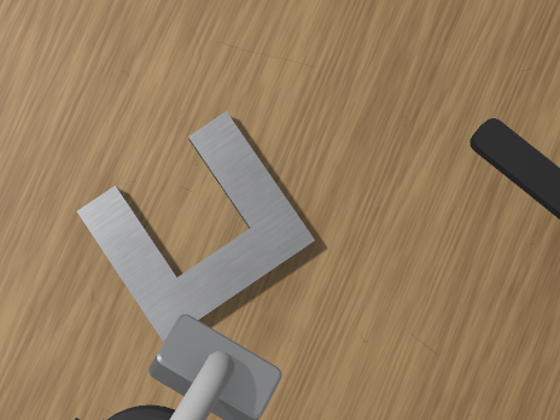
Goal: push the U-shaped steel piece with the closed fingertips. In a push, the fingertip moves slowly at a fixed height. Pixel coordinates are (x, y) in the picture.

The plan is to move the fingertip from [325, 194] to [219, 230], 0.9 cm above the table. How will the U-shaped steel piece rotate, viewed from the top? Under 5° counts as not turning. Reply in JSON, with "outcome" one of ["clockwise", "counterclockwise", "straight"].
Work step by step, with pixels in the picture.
In the picture, it goes mostly left.
The center of mass is at [202, 236].
The push's line passes through the center of mass.
Pushing left, through the center of mass, slides it with almost no turn.
Answer: {"outcome": "straight"}
